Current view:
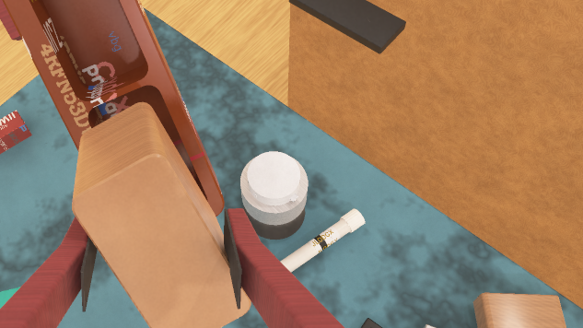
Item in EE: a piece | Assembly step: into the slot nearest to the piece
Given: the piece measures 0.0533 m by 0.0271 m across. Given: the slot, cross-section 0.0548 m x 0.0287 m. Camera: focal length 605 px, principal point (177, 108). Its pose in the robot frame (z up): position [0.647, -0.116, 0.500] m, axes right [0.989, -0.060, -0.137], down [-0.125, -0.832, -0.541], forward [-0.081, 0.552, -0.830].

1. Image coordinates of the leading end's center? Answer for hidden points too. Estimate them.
(150, 181)
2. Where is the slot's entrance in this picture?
(149, 160)
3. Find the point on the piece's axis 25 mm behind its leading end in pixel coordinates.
(156, 211)
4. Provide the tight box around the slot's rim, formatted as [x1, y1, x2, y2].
[83, 80, 211, 234]
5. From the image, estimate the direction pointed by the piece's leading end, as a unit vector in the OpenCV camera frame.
[-0.12, -0.25, 0.96]
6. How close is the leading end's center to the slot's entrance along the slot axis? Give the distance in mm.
20 mm
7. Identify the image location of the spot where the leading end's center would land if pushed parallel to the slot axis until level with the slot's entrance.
(148, 160)
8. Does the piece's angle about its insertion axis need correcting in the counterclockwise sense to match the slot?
No.
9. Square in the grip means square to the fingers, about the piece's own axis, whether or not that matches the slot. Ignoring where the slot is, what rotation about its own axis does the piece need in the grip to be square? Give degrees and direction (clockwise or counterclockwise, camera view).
28.8° clockwise
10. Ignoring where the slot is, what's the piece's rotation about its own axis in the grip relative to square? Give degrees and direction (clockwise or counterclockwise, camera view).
28.8° counterclockwise
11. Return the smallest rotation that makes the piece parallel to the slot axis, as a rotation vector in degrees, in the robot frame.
[1, -2, -2]
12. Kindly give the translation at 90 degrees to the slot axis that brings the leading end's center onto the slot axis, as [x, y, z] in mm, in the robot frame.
[0.2, -0.1, -0.1]
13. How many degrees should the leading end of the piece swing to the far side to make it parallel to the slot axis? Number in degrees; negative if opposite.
-1.2
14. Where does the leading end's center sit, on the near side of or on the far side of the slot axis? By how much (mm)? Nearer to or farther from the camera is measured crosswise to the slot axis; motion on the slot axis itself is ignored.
0 mm
